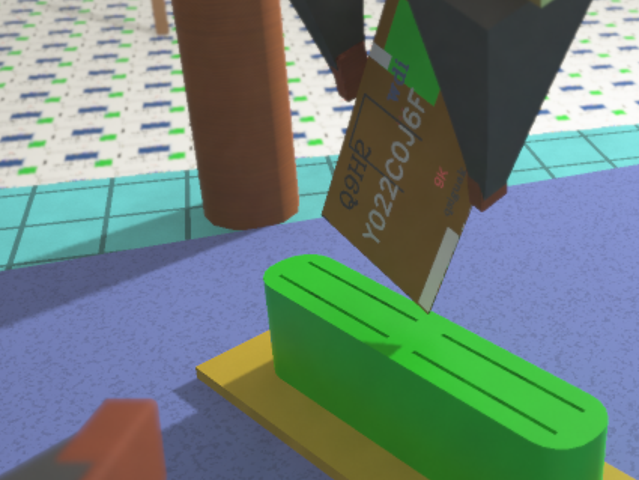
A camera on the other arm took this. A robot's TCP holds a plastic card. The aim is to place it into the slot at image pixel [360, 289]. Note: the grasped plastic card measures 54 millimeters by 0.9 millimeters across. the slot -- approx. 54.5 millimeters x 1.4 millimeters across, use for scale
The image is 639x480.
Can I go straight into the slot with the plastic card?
No. Swing the plastic card's rear end 18 deg to the left and 7 deg away from the viewer, pivoting on its tip. Shift the plastic card 4.7 mm to the left and 5.7 mm away from the viewer. Then push it straight in.
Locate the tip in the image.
(373, 262)
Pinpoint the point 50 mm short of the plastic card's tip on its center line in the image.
(418, 130)
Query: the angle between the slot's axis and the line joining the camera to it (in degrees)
59 deg
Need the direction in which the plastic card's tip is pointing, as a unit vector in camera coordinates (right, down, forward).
[-0.33, 0.79, 0.51]
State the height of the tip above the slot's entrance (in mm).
13.3 mm
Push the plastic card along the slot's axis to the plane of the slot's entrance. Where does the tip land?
(374, 298)
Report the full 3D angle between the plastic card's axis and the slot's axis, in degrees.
19 deg
